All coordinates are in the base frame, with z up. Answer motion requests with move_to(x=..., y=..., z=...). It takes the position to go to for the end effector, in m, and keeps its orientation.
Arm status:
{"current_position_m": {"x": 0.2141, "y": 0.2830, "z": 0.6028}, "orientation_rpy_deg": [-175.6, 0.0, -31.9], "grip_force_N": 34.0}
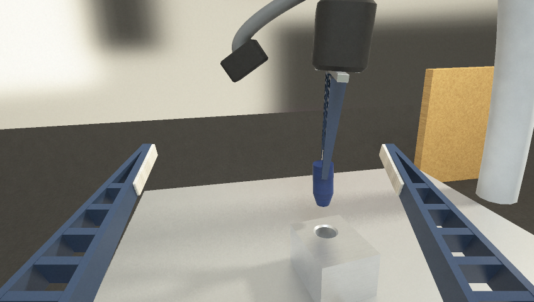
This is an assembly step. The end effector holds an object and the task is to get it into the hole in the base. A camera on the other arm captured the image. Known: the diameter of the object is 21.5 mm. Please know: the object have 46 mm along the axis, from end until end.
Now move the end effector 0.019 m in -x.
move_to(x=0.1951, y=0.2830, z=0.6028)
